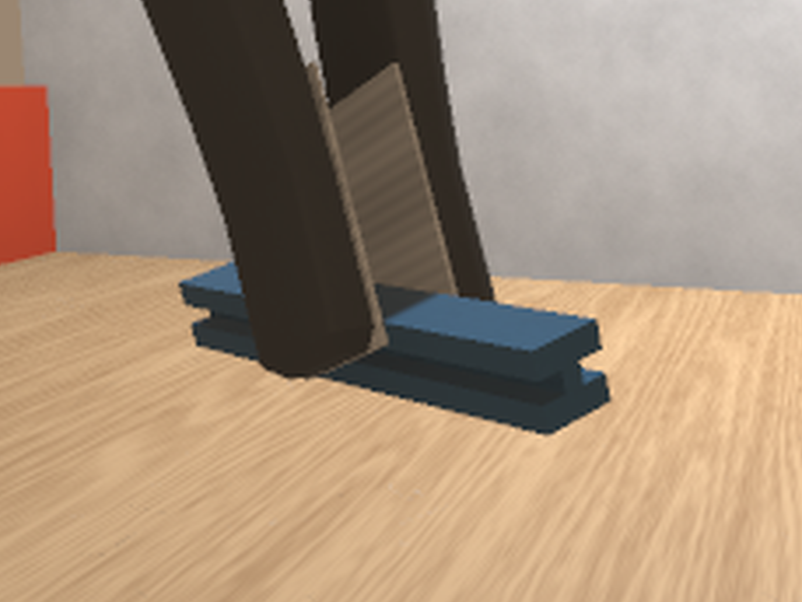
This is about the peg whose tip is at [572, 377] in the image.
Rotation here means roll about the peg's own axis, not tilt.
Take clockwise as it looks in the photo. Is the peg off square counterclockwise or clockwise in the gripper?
Counterclockwise
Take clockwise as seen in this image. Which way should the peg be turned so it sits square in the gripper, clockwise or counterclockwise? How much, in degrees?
14° clockwise
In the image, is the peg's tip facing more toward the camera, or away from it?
Toward
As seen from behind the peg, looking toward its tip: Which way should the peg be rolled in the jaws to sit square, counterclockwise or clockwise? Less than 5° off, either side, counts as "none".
Counterclockwise
